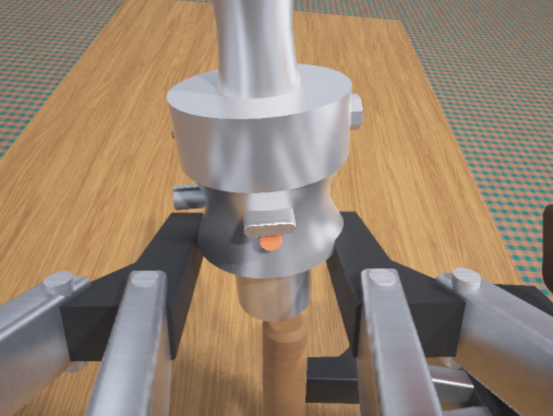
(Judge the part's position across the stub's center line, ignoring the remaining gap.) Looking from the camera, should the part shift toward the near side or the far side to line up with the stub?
Far side
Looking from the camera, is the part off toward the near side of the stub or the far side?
Near side
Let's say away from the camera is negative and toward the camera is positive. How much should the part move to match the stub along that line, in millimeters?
-3.9 mm
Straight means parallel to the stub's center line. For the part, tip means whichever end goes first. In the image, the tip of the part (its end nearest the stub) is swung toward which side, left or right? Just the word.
right
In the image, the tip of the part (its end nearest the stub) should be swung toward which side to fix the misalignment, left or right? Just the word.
left
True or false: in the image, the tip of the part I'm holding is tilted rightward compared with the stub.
True
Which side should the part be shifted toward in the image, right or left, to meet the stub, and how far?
Right, 3.2 mm
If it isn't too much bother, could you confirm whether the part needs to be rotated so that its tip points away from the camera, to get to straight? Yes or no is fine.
No
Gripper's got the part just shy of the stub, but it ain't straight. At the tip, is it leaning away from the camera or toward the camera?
Away
